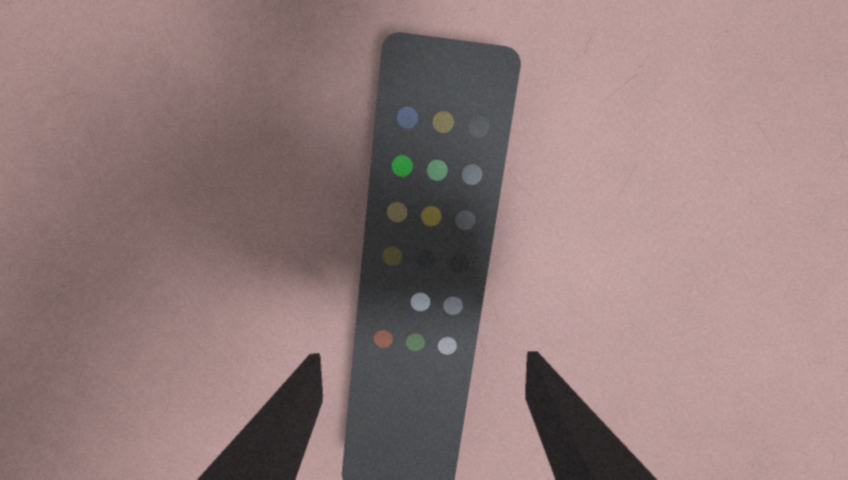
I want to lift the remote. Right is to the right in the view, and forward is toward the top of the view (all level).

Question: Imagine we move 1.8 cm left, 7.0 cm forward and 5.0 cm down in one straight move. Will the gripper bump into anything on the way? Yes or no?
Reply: Yes
